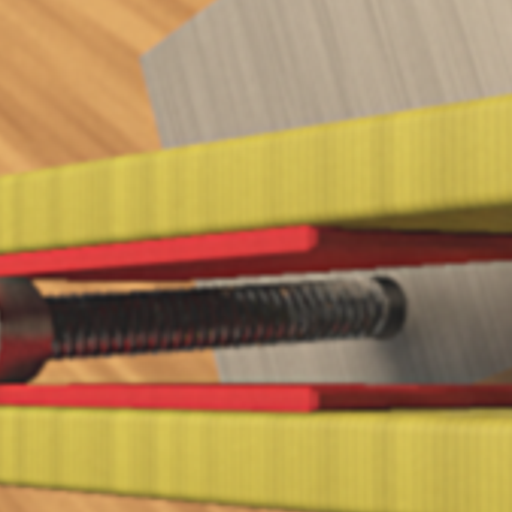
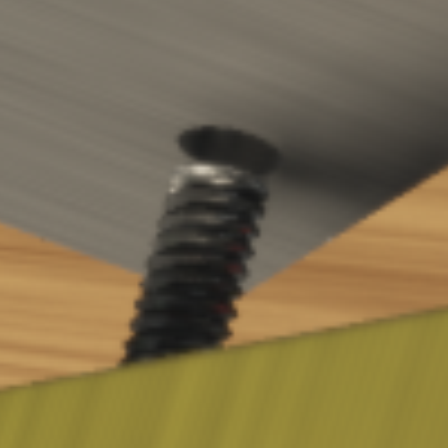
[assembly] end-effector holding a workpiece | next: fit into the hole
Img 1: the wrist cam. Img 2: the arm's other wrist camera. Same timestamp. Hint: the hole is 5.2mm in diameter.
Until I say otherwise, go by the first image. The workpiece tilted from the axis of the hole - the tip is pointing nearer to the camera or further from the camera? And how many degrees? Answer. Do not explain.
0 degrees

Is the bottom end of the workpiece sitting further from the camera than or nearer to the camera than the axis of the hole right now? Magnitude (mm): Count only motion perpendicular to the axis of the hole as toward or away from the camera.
0.0 mm

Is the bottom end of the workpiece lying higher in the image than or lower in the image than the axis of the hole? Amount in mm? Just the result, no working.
0.0 mm

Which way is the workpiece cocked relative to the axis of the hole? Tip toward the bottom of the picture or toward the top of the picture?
up

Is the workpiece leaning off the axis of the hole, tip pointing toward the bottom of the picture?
no
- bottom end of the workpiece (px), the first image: x=365, y=308
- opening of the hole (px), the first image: x=381, y=308
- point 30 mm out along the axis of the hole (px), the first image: x=64, y=311
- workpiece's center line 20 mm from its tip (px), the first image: x=157, y=321
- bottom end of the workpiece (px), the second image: x=220, y=182
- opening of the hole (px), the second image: x=230, y=150
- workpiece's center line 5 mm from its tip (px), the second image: x=194, y=275
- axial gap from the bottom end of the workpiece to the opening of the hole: 1.7 mm
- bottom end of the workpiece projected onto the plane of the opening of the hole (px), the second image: x=230, y=151
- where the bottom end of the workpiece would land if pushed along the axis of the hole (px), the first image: x=381, y=308
